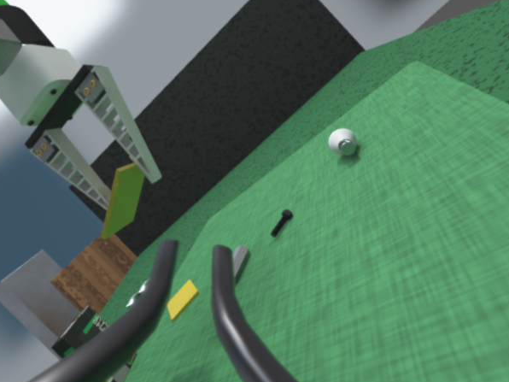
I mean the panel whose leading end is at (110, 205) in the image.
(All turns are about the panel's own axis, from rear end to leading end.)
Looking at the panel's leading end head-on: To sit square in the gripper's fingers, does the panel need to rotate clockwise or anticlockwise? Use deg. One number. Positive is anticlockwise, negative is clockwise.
-29
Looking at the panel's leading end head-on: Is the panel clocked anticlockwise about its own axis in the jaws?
Yes
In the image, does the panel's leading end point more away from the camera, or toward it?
Toward
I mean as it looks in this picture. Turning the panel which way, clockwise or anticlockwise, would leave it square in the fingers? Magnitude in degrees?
Clockwise, 29 degrees
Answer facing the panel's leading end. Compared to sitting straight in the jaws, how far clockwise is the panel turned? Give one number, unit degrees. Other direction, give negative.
-29
